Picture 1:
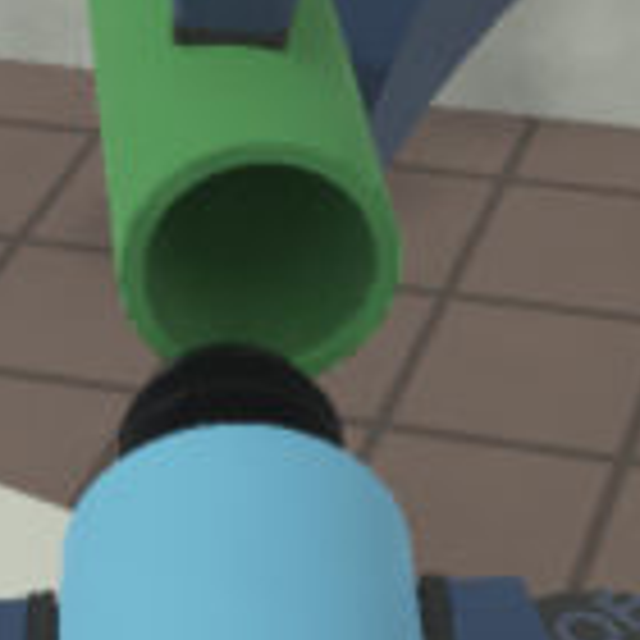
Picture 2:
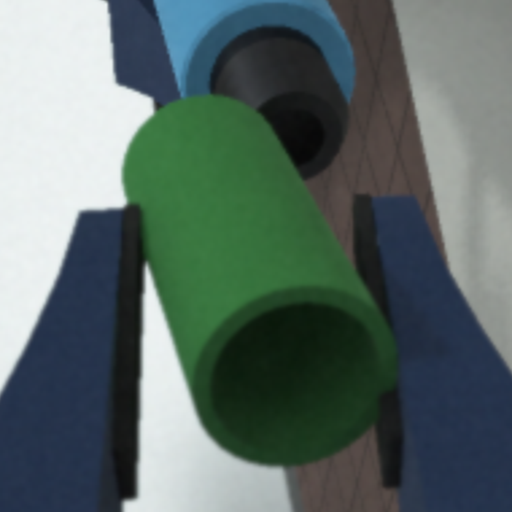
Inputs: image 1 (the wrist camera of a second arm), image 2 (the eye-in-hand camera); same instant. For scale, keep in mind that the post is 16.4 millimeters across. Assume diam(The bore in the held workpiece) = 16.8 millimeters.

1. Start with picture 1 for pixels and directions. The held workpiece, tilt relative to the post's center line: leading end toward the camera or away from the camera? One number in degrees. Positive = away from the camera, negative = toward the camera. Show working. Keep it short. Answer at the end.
Leading end at (261, 269)
30 mm back along its center line: (223, 82)
If it were straight, that would be at (247, 62)
The difference has a component of 17.8 px away from the camera
At about 11.33 px/mm, that's 17.8 / 11.33 = 1.6 mm
Its tail end leans asin(1.6 / 30) = 3° that way, so its leading end points toward the camera
Answer: -3
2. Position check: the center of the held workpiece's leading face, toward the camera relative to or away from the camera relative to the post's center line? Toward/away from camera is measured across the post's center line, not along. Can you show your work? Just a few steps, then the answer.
Picture 1: leading end at (261, 269), post at (229, 413)
Picture 2: leading end at (202, 170), post at (292, 138)
Let g be the gap along the axis, d the offset away from picture 1's camera, and s the offset to the right in picture 1
s ≈ 2.8 mm
In picture 1 it looks 10.0 mm out along the axis: 0.59 g - 0.81 d + 0.01 s = 10.0
In picture 2 it looks -0.6 mm out along the axis: 0.48 g + 0.29 d + 0.83 s = -0.6
Solving: g = 0.9 mm, d = -11.6 mm
Answer: toward
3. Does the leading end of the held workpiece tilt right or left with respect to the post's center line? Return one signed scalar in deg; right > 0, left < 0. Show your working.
Leading end at (261, 269)
30 mm back along its center line: (223, 82)
If it were straight, that would be at (247, 62)
The difference has a component of 24.8 px left
At about 12.53 px/mm, that's 24.8 / 12.53 = 2.0 mm
Its tail end leans asin(2.0 / 30) = 4° that way, so its leading end points right
Answer: 4
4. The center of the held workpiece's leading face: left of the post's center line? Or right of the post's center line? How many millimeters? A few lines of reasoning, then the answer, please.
Leading end at (261, 269), post at (229, 413)
Gap along the axis ≈ 1.0 mm
Pushed straight on, it lands at (261, 277)
Its miss has a component of 39.3 px right
Scale that way ≈ 13.88 px/mm
Offset = 39.3 / 13.88 = 2.8 mm
Answer: 2.8 mm right
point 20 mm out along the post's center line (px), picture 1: (223, 264)
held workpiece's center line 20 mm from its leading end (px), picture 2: (234, 241)
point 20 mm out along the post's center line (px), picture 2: (324, 216)
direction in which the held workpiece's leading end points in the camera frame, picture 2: [-0.22, -0.46, 0.86]
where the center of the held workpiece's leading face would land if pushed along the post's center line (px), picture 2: (201, 166)
